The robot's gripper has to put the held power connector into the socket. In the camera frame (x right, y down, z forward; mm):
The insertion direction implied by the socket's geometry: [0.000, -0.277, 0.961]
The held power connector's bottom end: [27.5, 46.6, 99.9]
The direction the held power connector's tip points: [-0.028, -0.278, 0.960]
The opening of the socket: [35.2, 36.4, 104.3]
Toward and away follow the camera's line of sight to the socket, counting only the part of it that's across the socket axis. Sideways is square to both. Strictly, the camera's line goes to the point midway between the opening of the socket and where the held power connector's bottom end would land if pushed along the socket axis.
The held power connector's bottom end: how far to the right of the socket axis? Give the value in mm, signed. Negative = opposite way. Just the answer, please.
-11
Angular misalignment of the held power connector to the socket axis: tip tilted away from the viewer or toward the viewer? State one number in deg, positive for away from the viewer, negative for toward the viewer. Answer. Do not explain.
-1
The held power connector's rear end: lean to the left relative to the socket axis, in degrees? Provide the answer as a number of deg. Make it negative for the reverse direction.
-1
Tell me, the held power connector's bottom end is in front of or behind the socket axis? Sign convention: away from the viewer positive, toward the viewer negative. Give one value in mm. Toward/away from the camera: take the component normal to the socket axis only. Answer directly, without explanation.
5
